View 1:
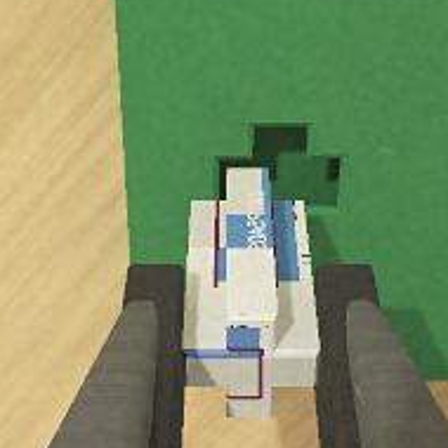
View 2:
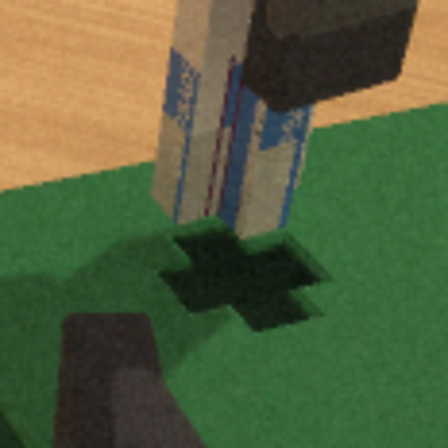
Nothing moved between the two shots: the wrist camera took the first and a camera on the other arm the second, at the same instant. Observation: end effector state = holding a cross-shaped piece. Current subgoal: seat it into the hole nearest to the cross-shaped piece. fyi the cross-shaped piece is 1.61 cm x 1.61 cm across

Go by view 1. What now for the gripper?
Swing the cross-shaped piece's tail end 6° towards the camera, pivoting on its tip. Move the cross-shaped piece 5.1 mm right and 0.9 mm towards the camera. Then push it straight in.
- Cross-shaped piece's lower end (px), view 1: [247, 216]
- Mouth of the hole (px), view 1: [279, 185]
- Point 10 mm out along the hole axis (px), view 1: [282, 214]
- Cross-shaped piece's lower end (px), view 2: [224, 195]
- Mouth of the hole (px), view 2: [241, 271]
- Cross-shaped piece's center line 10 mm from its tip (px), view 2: [236, 124]
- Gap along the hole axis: 7.8 mm
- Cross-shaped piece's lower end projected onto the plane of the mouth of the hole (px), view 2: [209, 248]
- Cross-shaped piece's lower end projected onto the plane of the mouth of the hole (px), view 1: [246, 193]
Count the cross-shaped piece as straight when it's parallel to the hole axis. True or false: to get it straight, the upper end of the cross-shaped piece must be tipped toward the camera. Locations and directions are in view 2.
False
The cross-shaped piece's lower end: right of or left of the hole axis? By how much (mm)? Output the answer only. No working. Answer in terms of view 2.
Left, 4.4 mm
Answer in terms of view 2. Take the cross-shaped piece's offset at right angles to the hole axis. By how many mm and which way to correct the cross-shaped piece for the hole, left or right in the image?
4.4 mm right
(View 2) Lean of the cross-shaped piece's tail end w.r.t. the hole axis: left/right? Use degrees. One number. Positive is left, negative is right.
5
